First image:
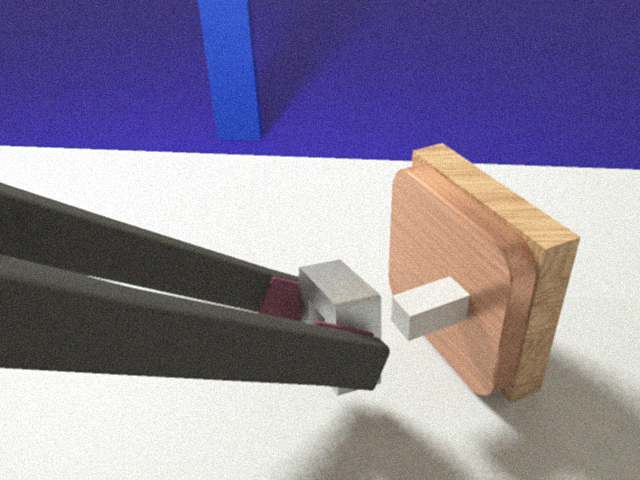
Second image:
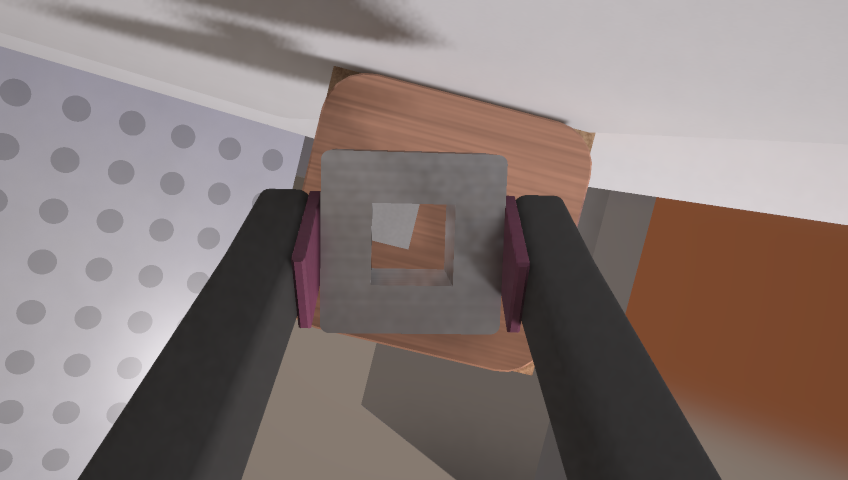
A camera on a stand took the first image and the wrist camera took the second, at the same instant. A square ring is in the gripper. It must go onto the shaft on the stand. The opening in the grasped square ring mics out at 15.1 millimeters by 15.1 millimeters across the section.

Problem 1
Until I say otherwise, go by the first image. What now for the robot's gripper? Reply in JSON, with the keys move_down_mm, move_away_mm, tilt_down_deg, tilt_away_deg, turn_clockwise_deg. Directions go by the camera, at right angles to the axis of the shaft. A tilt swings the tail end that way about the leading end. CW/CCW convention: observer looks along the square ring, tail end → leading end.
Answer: {"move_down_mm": 4.5, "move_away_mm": -2.0, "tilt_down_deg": 6, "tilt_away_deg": 2, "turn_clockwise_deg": 13}
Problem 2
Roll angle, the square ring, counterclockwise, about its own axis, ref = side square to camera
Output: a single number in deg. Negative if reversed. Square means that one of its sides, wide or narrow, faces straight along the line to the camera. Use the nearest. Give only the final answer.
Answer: -31
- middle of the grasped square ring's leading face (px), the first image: (359, 319)
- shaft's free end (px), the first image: (400, 318)
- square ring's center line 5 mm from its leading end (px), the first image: (346, 322)
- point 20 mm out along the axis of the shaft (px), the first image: (349, 336)
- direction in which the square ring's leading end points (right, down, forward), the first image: [0.93, -0.16, 0.34]
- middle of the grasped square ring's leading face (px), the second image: (408, 232)
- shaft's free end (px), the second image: (389, 218)
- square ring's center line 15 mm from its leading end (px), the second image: (412, 244)
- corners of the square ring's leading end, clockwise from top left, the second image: (327, 148), (492, 153), (485, 312), (326, 310)
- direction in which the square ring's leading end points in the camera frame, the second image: [-0.07, -0.15, 0.99]
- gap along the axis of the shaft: 13 mm
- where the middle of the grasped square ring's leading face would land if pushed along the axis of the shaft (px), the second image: (407, 229)
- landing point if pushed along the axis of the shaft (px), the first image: (393, 307)
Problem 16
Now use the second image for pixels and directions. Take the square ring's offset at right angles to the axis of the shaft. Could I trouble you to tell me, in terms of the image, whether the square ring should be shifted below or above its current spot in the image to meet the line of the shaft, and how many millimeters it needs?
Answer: Above, 3 mm
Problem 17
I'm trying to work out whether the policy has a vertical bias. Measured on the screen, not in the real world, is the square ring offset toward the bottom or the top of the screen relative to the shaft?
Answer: Bottom
